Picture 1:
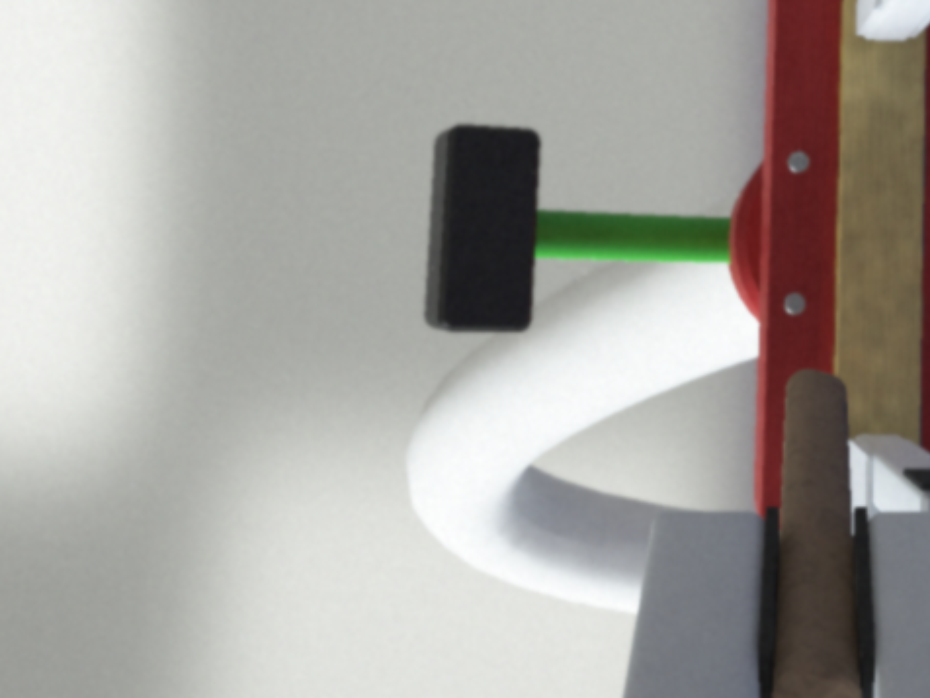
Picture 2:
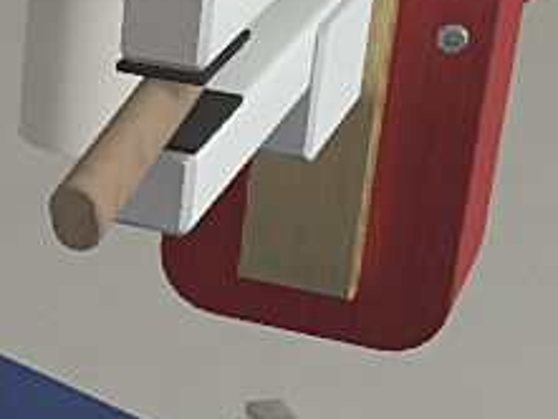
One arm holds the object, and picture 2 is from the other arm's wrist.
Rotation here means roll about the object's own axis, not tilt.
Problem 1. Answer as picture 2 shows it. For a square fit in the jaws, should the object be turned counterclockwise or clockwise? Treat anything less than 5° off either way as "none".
Clockwise
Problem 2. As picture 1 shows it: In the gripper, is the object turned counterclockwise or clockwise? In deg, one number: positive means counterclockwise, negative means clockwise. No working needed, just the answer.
-16
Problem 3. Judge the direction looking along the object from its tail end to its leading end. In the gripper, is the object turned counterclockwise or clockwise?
Clockwise
